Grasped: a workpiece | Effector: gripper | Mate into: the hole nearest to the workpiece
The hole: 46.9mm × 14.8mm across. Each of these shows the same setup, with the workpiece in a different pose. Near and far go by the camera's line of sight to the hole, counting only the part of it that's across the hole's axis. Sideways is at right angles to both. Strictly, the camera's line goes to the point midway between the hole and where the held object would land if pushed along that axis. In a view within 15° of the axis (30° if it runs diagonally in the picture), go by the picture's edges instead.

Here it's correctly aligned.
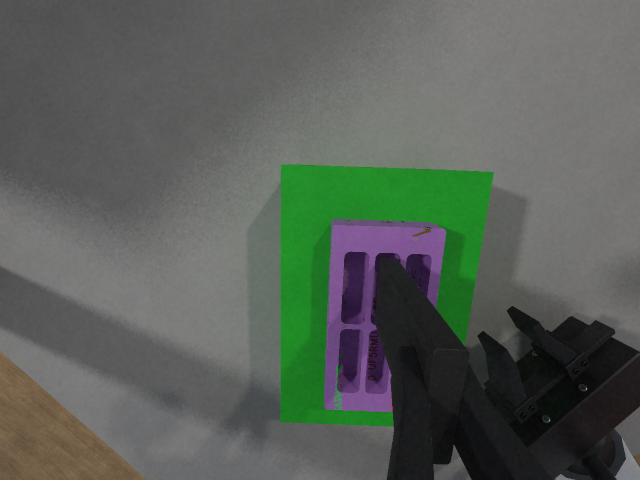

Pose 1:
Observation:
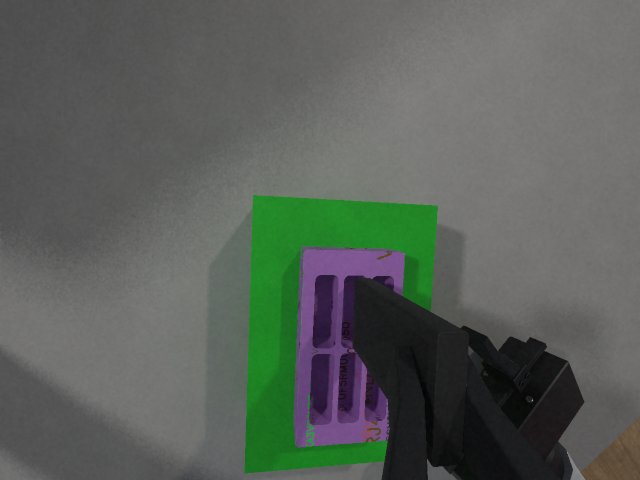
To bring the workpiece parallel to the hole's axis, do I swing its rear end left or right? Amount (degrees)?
1° left

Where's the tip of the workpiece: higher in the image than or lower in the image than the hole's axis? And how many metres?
0.0027 m higher

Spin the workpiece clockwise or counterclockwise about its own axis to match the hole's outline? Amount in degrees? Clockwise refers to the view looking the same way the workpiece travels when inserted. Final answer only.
1° clockwise

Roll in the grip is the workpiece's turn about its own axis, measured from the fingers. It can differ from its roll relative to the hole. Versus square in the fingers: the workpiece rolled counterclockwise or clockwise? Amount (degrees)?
0°

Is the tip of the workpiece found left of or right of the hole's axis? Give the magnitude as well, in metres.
0.0018 m right
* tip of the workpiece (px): [362, 313]
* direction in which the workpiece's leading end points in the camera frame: [-0.17, -0.06, 0.98]
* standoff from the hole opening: 0.0117 m
